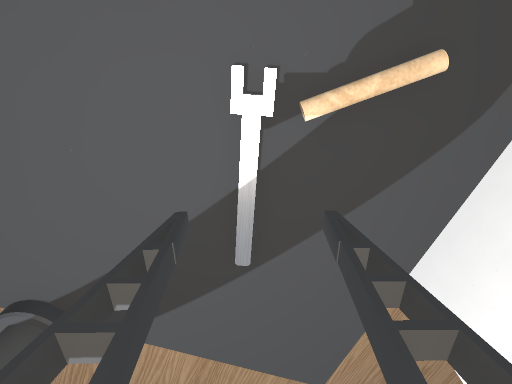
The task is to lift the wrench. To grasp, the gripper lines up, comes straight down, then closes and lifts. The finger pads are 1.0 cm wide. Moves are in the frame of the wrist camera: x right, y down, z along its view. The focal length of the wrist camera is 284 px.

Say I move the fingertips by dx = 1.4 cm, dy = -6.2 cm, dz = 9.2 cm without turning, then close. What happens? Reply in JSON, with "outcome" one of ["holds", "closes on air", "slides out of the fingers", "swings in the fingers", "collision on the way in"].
{"outcome": "closes on air"}
